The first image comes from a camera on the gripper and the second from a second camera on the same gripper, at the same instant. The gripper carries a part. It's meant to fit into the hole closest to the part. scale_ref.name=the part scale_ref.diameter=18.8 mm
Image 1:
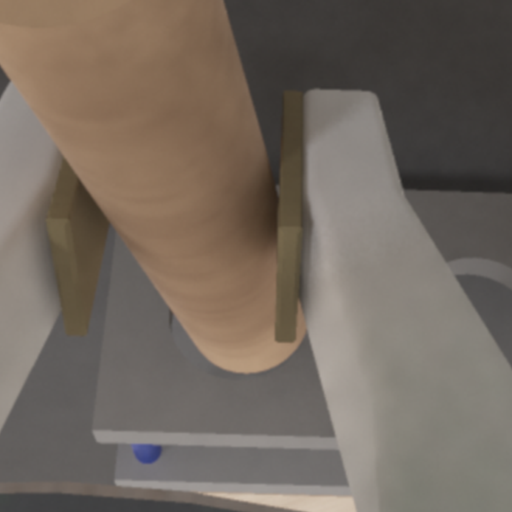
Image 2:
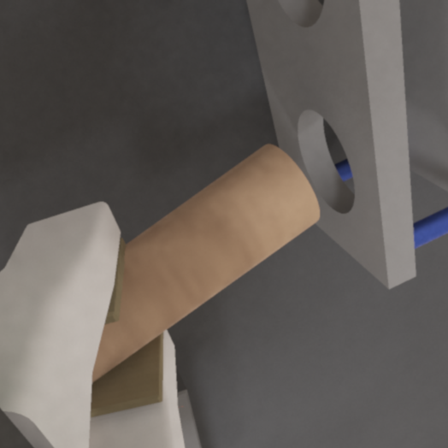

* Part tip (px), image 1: (248, 312)
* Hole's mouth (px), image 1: (239, 312)
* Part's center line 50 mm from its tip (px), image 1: (183, 175)
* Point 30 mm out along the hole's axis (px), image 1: (236, 224)
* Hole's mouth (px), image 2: (324, 163)
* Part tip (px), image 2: (290, 184)
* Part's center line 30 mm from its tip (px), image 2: (170, 269)
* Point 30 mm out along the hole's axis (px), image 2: (197, 224)
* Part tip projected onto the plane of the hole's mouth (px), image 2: (334, 163)
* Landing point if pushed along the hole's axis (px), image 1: (249, 337)
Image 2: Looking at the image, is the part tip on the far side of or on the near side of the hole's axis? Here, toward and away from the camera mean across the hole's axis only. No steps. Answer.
Near side
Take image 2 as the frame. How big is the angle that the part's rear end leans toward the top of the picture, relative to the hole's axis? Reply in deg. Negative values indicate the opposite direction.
-10
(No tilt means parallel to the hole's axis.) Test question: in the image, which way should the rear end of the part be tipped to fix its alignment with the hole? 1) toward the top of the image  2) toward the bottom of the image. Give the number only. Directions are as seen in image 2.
1
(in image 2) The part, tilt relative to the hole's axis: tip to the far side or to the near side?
Far side
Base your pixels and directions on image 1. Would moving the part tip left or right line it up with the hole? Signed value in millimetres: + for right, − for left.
-1
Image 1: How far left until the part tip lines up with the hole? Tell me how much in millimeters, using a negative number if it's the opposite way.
+1
